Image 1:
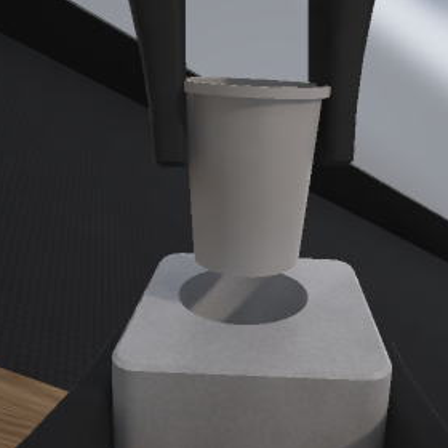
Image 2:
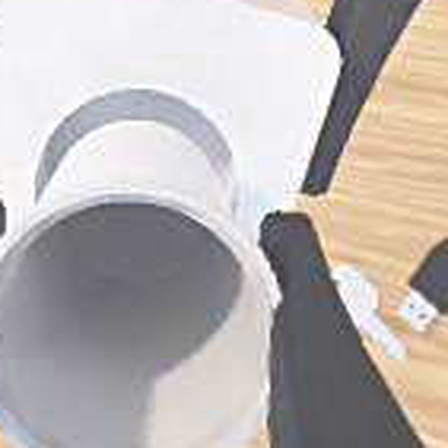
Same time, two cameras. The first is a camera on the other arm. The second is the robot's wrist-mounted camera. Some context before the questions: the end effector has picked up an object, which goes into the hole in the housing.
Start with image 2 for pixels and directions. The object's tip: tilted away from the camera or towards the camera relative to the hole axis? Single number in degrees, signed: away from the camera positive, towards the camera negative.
0
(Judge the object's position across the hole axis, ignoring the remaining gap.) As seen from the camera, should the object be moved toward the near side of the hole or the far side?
far
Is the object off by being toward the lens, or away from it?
Toward the lens, 1.2 mm.
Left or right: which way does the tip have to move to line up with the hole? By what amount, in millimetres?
0.0 mm
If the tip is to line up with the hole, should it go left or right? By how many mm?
0.0 mm
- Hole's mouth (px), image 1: [243, 292]
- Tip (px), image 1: [246, 255]
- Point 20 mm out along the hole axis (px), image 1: [247, 207]
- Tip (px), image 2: [135, 204]
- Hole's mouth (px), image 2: [136, 189]
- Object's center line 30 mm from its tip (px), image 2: [129, 304]
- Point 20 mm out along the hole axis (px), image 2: [133, 243]
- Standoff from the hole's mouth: 9.3 mm
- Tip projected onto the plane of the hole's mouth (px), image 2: [137, 181]
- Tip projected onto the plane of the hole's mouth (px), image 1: [244, 294]
